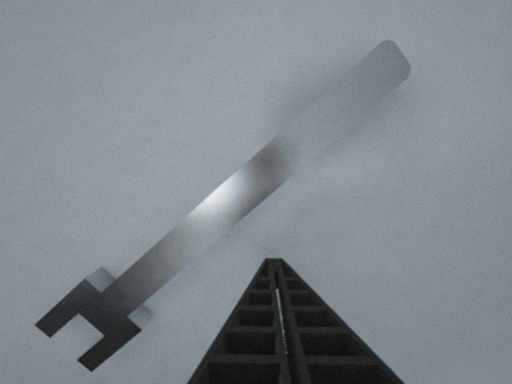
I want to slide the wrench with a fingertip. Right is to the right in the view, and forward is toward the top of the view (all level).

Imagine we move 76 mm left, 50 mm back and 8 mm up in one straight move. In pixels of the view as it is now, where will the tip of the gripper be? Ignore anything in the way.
(155, 343)

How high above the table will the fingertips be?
16 mm

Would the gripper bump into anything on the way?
No.
